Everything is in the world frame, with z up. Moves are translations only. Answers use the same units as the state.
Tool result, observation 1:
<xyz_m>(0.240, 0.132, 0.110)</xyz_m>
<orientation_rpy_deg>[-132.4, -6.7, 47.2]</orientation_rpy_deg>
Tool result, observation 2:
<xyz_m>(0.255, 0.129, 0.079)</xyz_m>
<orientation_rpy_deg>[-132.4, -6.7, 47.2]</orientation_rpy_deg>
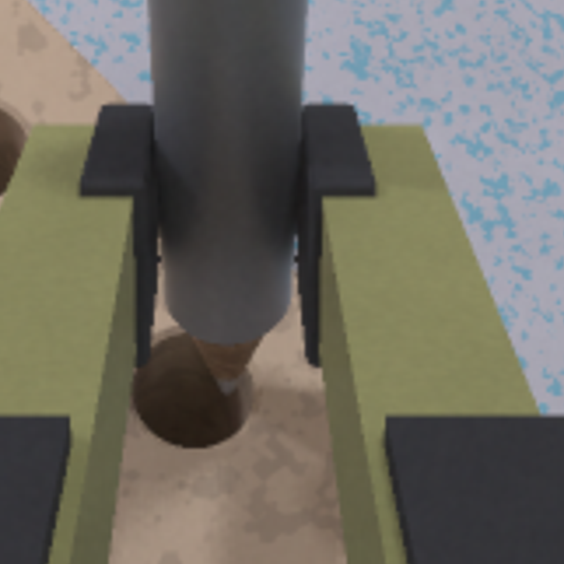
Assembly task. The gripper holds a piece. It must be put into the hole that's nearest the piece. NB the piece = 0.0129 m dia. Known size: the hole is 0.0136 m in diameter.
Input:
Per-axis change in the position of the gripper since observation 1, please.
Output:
(0.015, -0.003, -0.031)
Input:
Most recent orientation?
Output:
[-132.4, -6.7, 47.2]
